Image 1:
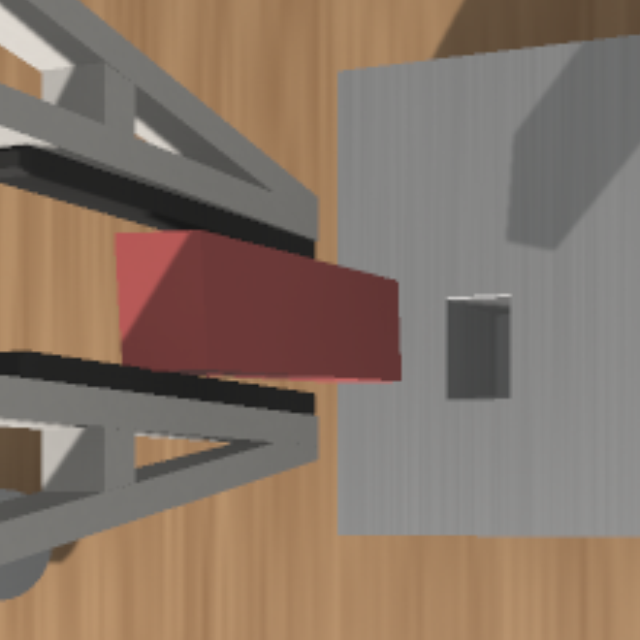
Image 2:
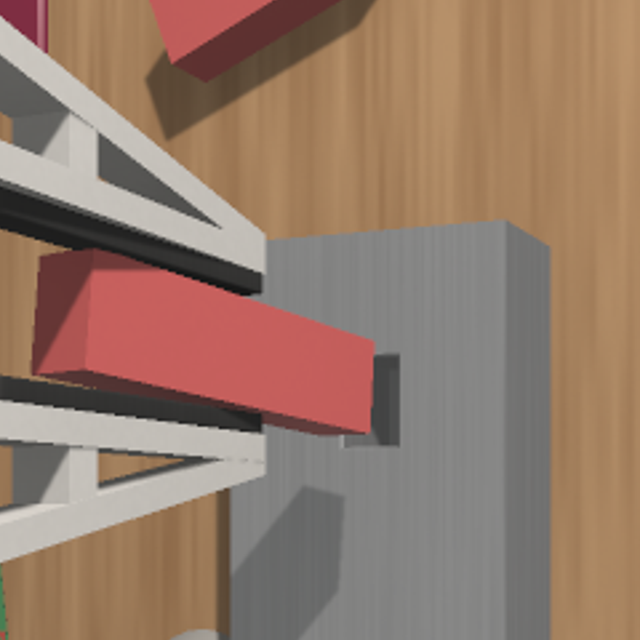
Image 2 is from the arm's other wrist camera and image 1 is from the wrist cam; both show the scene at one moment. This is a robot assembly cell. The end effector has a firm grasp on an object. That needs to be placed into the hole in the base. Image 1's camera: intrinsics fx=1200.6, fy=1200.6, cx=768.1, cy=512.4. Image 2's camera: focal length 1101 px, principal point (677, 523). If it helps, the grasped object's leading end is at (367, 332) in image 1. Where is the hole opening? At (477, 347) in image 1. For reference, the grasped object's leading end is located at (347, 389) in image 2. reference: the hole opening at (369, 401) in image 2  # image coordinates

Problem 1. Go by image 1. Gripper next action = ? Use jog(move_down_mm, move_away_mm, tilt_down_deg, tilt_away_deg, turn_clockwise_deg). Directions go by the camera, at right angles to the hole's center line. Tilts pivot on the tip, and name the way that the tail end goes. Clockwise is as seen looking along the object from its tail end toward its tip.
jog(-1.3, -5.6, -2, 10, 0)
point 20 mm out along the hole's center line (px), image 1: (379, 322)
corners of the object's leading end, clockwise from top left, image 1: (333, 282), (397, 280), (401, 381), (338, 382)
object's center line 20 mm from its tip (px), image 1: (271, 317)
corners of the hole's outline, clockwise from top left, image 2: (342, 357), (397, 355), (397, 446), (342, 447)
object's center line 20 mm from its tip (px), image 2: (212, 352)
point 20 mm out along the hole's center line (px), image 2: (274, 383)
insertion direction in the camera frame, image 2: [0.28, 0.00, 0.96]
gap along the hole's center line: 13.8 mm
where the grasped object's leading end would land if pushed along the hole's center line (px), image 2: (407, 401)
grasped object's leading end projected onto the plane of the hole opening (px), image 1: (436, 348)

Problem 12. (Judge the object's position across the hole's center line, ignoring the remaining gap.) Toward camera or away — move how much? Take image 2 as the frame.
5.6 mm away from the camera.

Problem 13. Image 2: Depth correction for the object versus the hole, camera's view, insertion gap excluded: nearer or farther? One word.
farther

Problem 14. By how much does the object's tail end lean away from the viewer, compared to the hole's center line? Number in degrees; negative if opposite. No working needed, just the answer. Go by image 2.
10

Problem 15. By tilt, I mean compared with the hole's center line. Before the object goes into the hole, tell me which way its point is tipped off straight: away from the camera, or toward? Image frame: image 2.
Toward
